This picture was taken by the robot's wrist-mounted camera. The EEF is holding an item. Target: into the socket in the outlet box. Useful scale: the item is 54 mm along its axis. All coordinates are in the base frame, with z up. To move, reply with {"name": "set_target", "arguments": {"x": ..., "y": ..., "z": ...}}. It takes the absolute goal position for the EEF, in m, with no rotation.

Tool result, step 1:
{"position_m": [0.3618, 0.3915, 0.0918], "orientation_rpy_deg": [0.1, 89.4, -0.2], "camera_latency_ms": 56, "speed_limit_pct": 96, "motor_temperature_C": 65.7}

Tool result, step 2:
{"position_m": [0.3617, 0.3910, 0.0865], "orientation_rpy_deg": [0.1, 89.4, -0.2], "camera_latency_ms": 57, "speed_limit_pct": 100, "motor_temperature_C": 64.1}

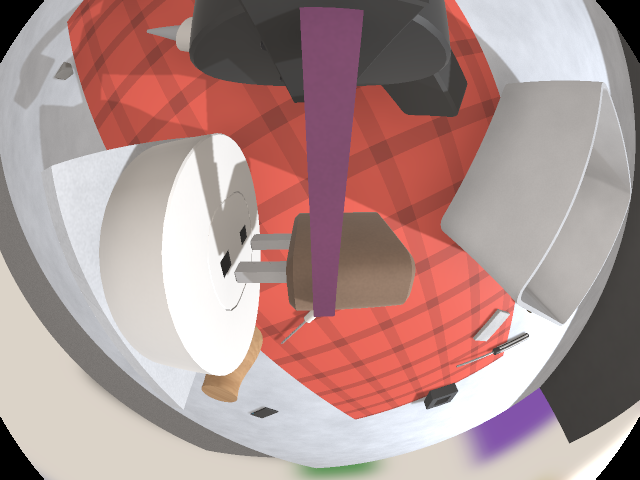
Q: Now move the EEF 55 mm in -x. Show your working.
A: Now at [0.3617, 0.3910, 0.0865]
Move by [-0.0550, 0.0000, 0.0000]
x: 0.3617 - 0.0550 = 0.3067
y: 0.3910 + 0.0000 = 0.3910
z: 0.0865 + 0.0000 = 0.0865
Answer: {"name": "set_target", "arguments": {"x": 0.3067, "y": 0.3910, "z": 0.0865}}

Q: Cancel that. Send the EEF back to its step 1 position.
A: {"name": "set_target", "arguments": {"x": 0.3618, "y": 0.3915, "z": 0.0918}}
